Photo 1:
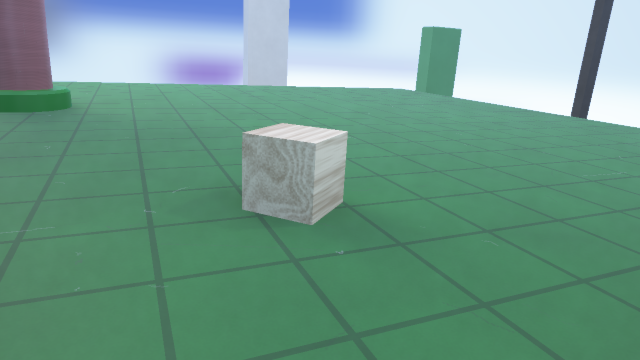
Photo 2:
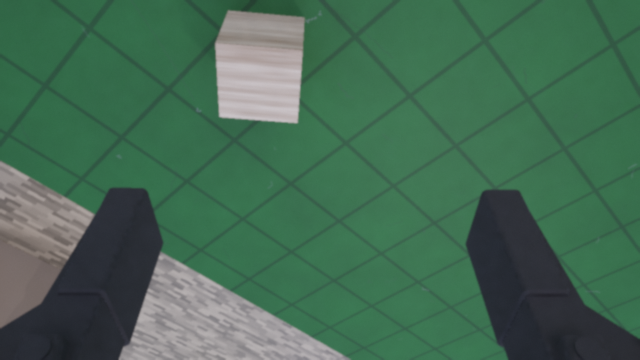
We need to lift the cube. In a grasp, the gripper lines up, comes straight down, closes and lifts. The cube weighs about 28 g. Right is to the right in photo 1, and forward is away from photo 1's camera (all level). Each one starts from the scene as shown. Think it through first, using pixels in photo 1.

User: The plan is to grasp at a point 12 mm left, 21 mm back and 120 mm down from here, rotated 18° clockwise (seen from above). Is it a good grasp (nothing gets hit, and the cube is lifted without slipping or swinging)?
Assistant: Open fingertips: [183, 178] and [300, 152]
Their height above the table: 17 mm
Way in: clear.
The fingers overlap it by 18 mm from their tips.
They meet a corner or a slope.
That's too steep for friction to hold.
Answer: No.

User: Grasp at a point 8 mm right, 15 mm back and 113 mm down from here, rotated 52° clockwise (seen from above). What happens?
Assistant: Open fingertips: [213, 148] and [361, 146]
Their height above the table: 25 mm
Way in: clear.
The fingers overlap it by 11 mm from their tips.
They meet a corner or a slope.
That's too steep for friction to hold.
Answer: It slips out as the fingers close.
